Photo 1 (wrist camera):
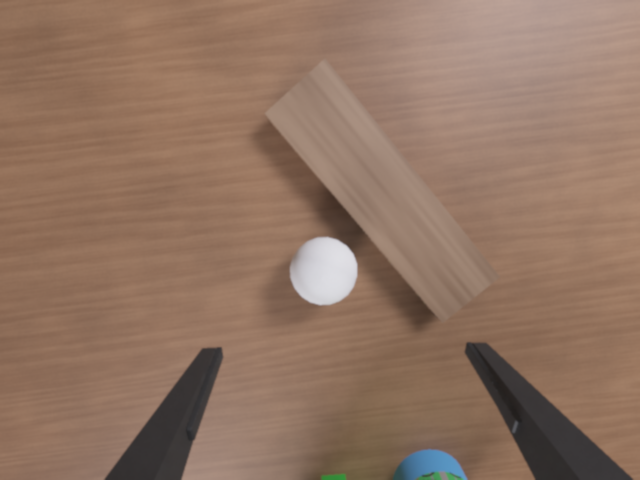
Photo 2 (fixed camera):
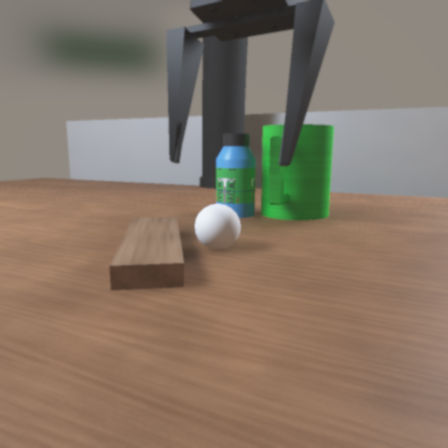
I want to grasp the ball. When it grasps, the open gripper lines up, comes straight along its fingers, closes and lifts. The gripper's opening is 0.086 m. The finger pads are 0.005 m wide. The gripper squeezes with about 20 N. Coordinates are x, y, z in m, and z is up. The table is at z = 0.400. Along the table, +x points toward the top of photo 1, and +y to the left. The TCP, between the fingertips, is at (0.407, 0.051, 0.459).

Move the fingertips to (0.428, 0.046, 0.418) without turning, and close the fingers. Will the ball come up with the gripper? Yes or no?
Yes
